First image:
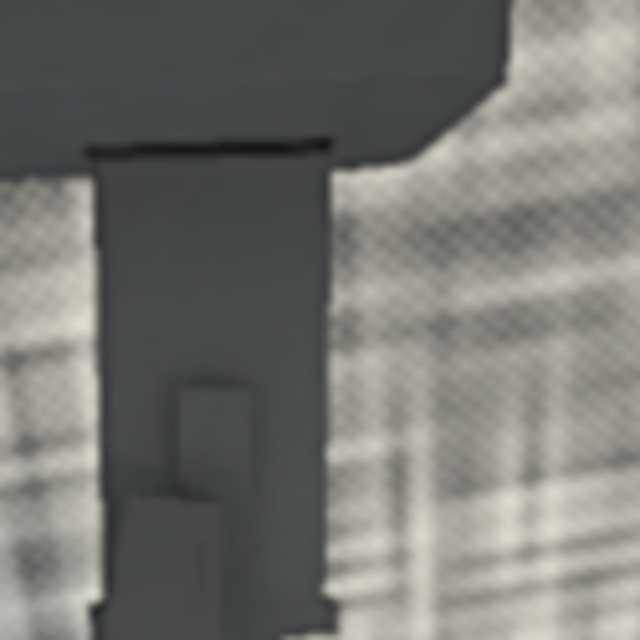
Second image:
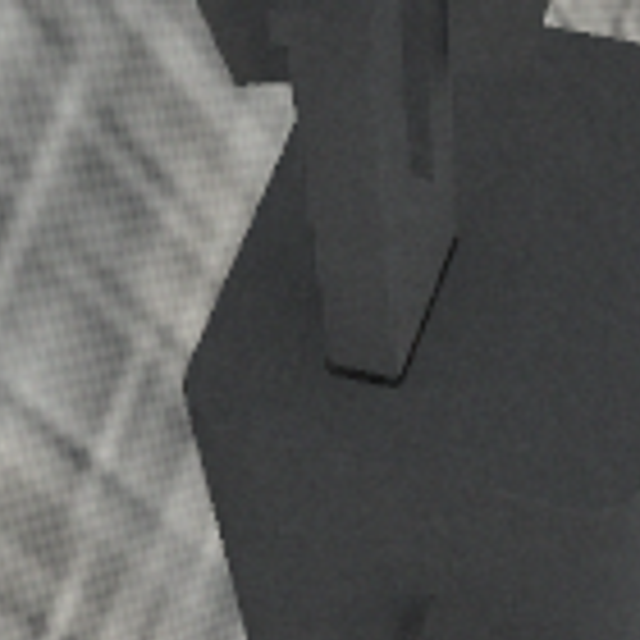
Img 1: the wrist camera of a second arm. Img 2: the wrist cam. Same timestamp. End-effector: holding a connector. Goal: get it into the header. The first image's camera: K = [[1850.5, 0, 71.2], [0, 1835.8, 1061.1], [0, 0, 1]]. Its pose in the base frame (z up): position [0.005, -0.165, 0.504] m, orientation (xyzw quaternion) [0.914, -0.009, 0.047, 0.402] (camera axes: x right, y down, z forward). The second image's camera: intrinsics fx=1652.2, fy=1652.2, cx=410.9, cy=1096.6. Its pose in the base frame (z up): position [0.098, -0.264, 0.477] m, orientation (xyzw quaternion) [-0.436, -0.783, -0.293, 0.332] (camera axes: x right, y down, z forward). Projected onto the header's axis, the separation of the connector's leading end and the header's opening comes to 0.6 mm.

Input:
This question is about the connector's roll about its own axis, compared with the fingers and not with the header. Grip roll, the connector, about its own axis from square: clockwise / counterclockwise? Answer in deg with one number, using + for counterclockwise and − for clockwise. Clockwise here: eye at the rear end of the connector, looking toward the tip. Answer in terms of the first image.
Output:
-20.3

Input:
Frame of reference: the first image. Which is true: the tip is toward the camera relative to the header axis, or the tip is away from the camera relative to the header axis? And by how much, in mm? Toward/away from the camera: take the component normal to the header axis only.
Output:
0 mm

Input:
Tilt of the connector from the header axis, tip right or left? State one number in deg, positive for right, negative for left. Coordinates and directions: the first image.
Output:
0.0
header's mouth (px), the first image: [208, 148]
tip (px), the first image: [210, 159]
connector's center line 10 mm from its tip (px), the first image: [210, 353]
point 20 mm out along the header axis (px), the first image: [209, 526]
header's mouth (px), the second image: [392, 301]
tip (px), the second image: [393, 297]
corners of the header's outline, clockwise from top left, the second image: [384, 217], [461, 233], [400, 390], [321, 372]
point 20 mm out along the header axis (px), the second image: [369, 26]
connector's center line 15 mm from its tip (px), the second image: [376, 98]
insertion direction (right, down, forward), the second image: [0.05, 0.31, 0.95]
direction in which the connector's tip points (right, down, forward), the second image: [0.05, 0.31, 0.95]
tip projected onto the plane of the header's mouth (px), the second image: [393, 303]
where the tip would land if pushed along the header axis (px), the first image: [210, 148]
